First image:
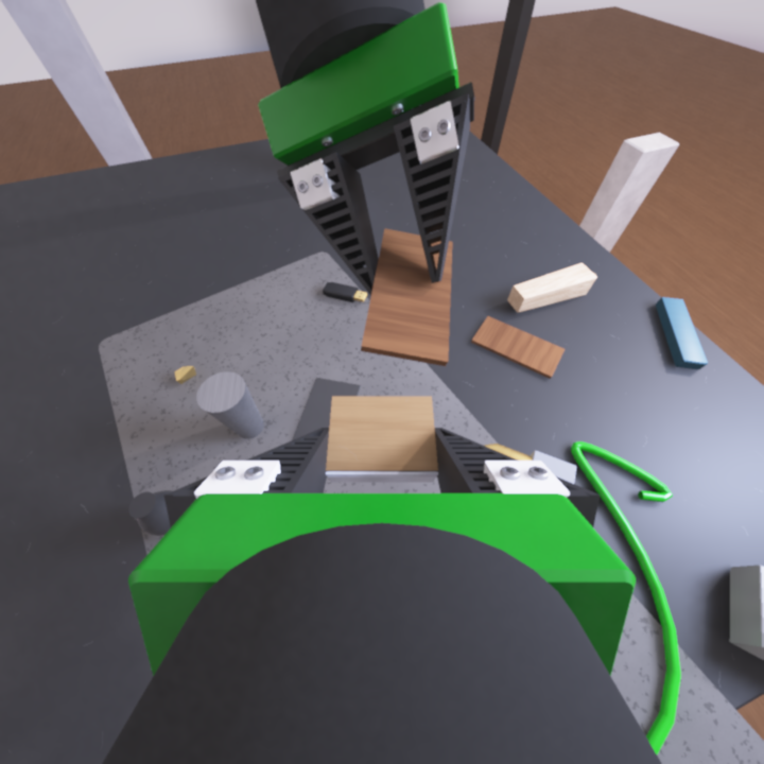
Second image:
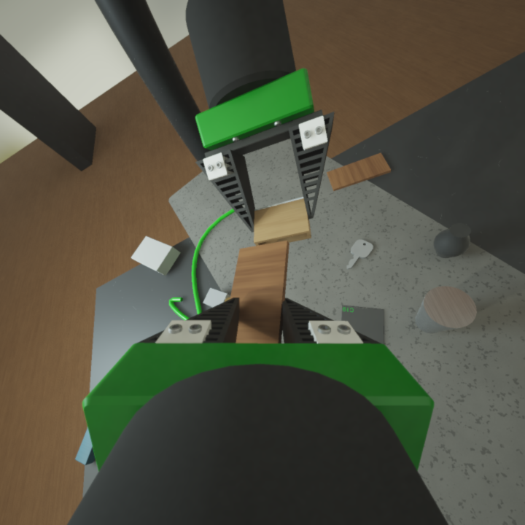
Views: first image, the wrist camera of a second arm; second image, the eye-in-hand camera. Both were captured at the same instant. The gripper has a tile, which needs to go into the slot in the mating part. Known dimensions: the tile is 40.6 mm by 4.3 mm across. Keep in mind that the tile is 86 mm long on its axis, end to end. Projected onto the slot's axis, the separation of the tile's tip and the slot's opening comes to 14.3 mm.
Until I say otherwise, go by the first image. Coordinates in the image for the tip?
(404, 356)

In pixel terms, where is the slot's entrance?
(382, 401)

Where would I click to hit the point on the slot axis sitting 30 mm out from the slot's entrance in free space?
(382, 351)

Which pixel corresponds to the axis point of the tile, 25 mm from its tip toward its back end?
(408, 315)

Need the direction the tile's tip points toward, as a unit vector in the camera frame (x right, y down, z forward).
[-0.13, 0.86, -0.50]

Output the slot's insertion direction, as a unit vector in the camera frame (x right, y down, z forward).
[0.00, 0.86, -0.51]

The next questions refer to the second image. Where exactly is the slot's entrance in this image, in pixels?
(282, 240)

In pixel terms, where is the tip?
(263, 246)

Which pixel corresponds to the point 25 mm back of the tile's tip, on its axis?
(259, 276)

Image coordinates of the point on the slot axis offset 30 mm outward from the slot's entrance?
(283, 272)

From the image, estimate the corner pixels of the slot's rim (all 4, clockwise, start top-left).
(257, 243), (306, 233), (307, 237), (260, 246)

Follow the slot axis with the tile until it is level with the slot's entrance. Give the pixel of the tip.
(263, 230)

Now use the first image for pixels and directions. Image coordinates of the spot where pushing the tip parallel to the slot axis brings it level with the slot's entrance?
(405, 383)

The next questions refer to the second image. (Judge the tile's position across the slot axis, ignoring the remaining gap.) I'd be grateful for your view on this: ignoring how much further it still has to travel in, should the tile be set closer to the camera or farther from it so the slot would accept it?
farther

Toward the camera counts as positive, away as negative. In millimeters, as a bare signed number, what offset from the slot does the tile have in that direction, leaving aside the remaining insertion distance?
14.0

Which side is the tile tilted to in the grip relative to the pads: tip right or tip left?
right

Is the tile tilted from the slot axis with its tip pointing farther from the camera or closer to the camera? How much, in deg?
2 degrees closer

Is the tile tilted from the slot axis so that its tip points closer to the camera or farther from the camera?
closer

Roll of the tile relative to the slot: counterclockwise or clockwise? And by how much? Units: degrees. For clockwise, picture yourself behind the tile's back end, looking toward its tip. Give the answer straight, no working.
7 degrees counterclockwise

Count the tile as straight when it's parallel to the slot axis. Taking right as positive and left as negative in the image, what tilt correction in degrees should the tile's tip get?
-7°

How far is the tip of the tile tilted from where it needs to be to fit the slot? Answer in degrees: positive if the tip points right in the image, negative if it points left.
+7°

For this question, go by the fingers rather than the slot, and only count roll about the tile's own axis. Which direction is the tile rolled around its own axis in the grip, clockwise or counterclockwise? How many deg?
29 degrees counterclockwise

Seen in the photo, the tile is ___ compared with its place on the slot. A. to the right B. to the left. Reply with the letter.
B
